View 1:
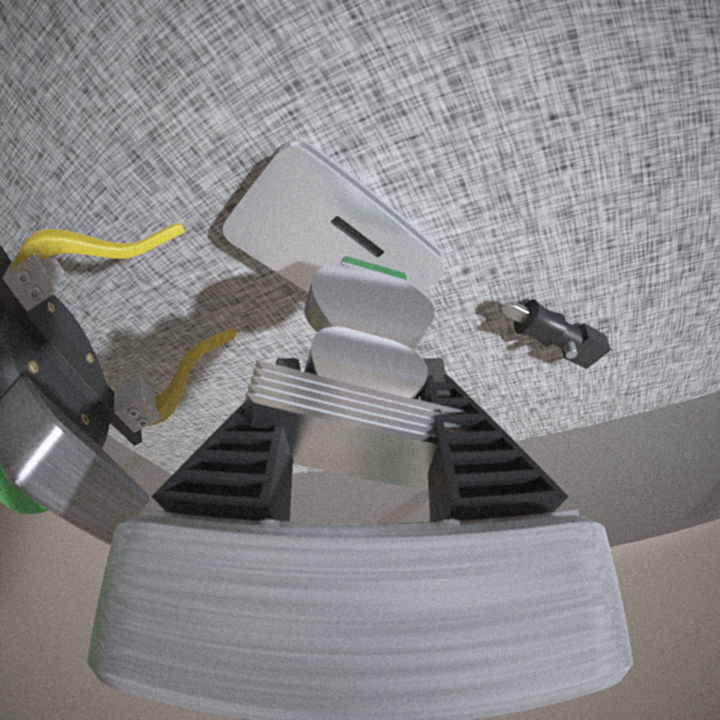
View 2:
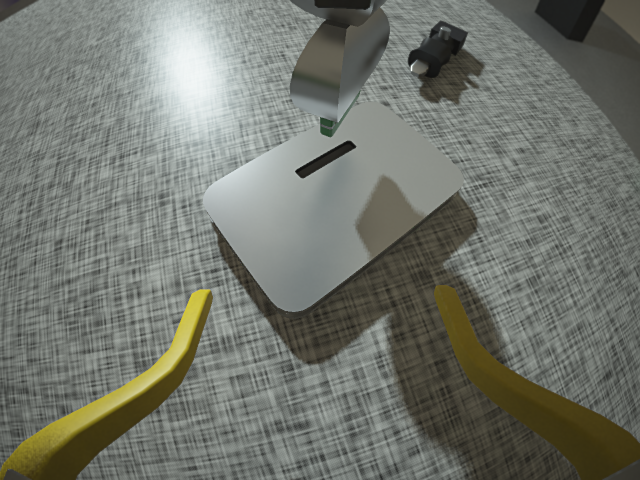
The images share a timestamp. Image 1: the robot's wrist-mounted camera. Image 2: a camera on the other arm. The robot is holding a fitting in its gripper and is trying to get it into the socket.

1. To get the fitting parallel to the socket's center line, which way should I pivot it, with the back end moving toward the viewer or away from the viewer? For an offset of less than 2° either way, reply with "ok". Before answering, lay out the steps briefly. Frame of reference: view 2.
Tip at (340, 113)
30 mm back along its center line: (347, 39)
If it were straight, that would be at (349, 38)
The difference has a component of 0.8 px toward the viewer
At about 1.6 px/mm, that's 0.8 / 1.6 = 0.5 mm
Its back end leans asin(0.5 / 30) = 1° that way, so its tip points away from the viewer
=> ok

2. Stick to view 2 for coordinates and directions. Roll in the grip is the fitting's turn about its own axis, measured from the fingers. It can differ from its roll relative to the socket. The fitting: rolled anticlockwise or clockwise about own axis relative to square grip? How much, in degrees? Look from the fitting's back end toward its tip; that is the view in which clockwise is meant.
Clockwise, 16°

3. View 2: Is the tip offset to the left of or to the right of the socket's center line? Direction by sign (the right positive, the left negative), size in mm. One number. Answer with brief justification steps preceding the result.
Tip at (340, 113), socket at (326, 158)
Gap along the axis ≈ 16.3 mm
Pushed straight in, it lands at (337, 144)
Its miss has a component of 9.1 px to the right
Scale that way ≈ 2.67 px/mm
Offset = 9.1 / 2.67 = 3.4 mm
=> +3.4

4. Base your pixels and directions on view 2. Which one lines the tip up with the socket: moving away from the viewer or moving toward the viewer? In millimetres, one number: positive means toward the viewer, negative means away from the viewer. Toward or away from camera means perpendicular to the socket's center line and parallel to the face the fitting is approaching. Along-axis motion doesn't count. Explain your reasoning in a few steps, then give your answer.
View 2: tip at (340, 113), socket at (326, 158)
View 1: tip at (374, 268), socket at (358, 237)
Let g be the gap along the axis, d the offset away from view 2's camera, and s the offset to the right in view 2
s ≈ 3.4 mm
In view 2 it looks 16.2 mm out along the axis: 0.65 g + 0.76 d - 0.02 s = 16.2
In view 1 it looks 7.9 mm across the axis (right is positive): 0.98 d + 0.21 s = 7.9
Solving: g = 16.5 mm, d = 7.3 mm
=> +7.3

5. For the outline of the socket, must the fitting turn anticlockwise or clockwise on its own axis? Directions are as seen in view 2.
Clockwise

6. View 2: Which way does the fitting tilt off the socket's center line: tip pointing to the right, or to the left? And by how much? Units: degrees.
Right, 1°

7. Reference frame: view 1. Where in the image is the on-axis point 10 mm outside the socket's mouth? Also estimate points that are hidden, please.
(355, 251)

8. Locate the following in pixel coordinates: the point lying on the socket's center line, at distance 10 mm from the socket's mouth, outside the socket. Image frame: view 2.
(328, 139)

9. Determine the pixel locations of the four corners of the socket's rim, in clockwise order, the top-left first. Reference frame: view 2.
(293, 170), (349, 139), (357, 146), (302, 179)

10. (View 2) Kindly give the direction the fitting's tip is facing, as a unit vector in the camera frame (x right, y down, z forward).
[-0.02, 0.43, 0.90]

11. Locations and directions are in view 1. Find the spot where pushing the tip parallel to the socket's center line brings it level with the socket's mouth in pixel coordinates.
(376, 243)
